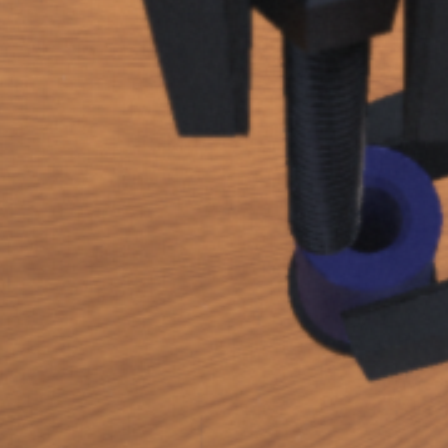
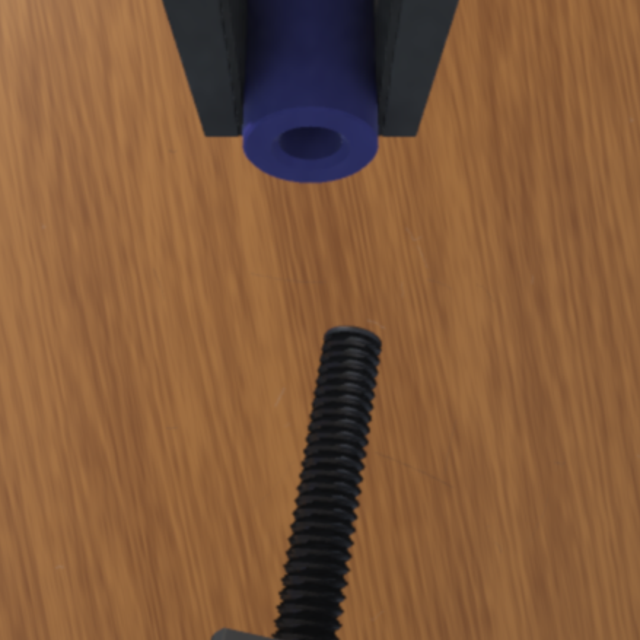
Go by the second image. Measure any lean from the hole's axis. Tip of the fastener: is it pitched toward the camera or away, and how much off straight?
Away, 3°

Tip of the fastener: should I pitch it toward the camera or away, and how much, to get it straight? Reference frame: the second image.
Toward, 3°

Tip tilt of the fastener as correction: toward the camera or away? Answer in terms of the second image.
As correction, the tip should be tilted 3° toward the camera.

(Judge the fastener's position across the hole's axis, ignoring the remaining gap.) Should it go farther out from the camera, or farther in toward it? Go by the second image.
Farther in toward the camera, 7.3 mm.

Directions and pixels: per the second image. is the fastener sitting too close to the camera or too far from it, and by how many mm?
too far from the camera, 7.3 mm

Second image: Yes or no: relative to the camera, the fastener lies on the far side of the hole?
Yes

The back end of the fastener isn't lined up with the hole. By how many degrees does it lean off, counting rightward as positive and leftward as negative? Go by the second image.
-9°

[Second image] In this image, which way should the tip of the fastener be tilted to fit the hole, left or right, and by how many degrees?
Left, 9 degrees

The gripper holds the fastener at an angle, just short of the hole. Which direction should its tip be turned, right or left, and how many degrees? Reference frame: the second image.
Left, 9 degrees

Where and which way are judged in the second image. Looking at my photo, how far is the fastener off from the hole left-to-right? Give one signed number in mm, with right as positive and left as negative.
+5.4 mm

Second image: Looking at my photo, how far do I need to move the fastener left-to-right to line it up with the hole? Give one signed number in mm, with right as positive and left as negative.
-5.4 mm

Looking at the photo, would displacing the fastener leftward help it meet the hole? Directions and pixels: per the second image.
Yes
